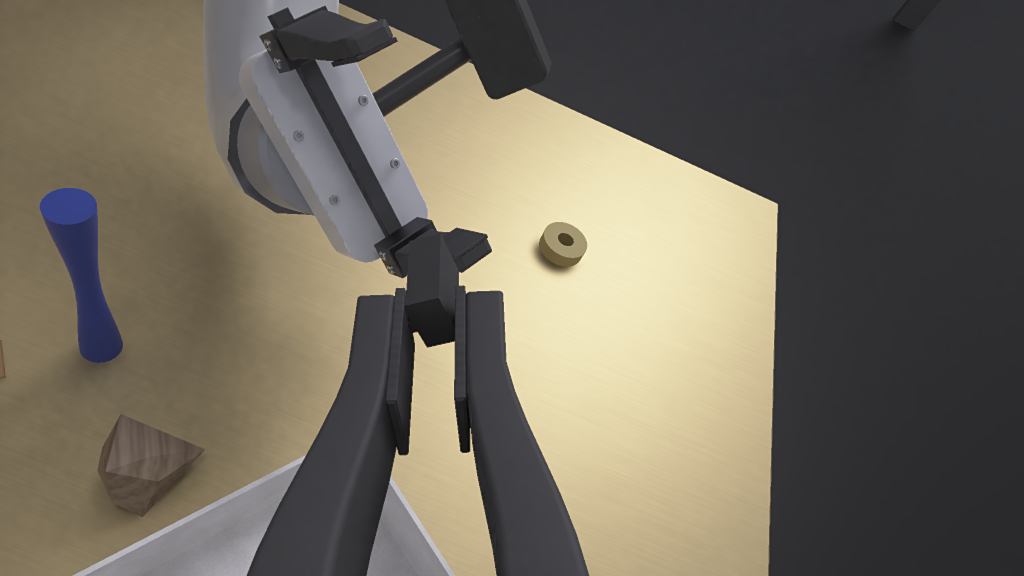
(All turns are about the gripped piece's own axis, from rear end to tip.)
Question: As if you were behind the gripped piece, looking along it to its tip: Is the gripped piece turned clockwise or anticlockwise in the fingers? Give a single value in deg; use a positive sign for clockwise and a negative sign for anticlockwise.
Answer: -16
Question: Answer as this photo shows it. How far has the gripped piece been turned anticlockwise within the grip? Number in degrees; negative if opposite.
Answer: +16
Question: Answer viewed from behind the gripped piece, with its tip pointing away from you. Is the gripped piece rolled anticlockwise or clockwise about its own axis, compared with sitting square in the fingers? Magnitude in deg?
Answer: 16 degrees anticlockwise
